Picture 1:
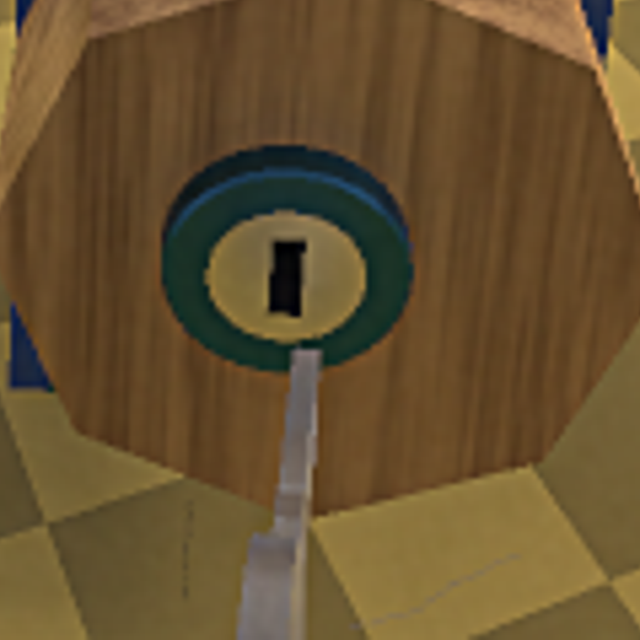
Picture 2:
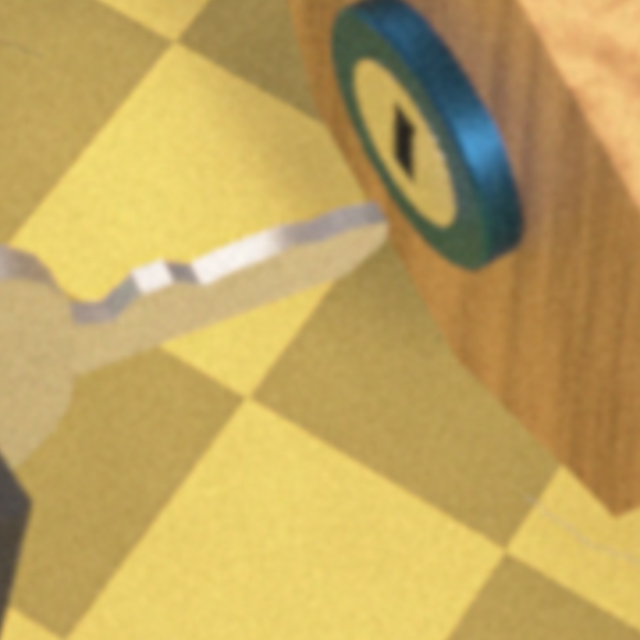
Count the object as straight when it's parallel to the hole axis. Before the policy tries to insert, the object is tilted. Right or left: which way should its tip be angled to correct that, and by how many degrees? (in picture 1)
Left, 7 degrees

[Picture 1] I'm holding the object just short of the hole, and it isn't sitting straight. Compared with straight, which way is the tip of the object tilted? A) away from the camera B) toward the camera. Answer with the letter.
A

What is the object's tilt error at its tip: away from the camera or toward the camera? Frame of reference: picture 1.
The tip is off by 6° away from the camera.

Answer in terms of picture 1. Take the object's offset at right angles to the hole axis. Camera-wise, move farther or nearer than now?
Nearer

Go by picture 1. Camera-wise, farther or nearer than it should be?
Farther

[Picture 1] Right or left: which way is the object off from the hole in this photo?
It's off to the right.

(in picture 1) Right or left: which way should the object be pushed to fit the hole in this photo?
It should be pushed to the left.

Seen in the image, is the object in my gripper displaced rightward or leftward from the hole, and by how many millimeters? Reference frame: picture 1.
Rightward, 1 mm
